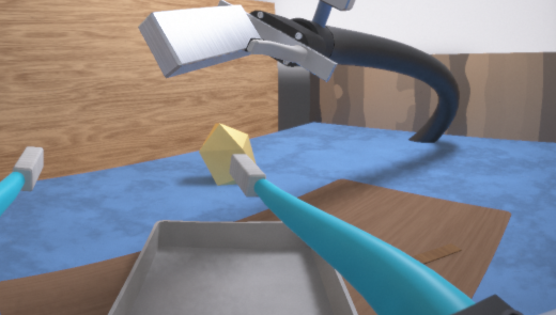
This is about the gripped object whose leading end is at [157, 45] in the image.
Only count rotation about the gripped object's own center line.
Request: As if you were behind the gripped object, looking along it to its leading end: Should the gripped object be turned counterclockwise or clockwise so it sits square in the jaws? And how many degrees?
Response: 30 deg clockwise

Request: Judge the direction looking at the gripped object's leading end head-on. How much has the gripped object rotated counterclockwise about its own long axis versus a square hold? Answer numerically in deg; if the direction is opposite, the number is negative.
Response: -30

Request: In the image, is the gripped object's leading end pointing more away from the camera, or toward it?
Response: Toward
